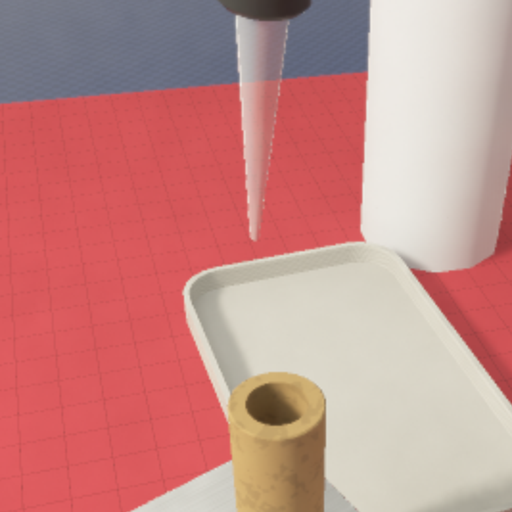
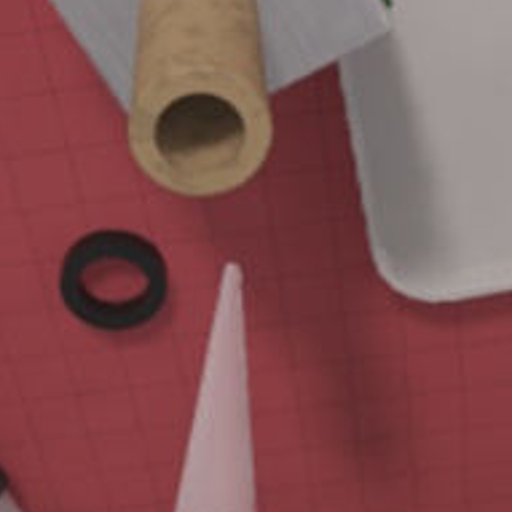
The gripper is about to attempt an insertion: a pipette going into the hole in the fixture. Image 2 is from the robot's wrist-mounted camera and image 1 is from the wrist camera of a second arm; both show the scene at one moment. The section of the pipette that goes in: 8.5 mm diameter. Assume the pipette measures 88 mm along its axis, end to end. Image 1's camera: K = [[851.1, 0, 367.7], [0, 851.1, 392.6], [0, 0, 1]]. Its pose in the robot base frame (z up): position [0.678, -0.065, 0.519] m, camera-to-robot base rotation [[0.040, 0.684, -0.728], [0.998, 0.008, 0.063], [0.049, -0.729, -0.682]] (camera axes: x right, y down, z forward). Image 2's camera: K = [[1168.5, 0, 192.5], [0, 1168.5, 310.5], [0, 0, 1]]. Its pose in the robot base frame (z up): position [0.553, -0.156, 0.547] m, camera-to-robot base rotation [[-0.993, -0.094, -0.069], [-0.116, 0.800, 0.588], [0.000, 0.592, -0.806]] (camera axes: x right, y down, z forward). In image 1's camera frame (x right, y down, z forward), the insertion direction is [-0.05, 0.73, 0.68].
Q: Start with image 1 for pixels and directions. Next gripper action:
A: Swing the pipette's back end 3.9° left and 3.6° away from the camera, pivoting on its leading end. Move the pipette 3.2 mm right and 3.5 mm towards the camera. Then slide it straight in.
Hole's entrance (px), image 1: [277, 403]
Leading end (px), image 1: [254, 237]
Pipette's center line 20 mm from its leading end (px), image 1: [257, 143]
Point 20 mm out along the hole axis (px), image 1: [274, 332]
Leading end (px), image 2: [232, 269]
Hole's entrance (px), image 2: [200, 134]
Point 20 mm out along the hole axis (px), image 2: [200, 203]
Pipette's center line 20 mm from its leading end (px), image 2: [224, 383]
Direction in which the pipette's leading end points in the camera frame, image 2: [0.07, -0.64, 0.76]
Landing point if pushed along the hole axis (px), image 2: [224, 116]
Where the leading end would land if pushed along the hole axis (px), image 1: [262, 392]
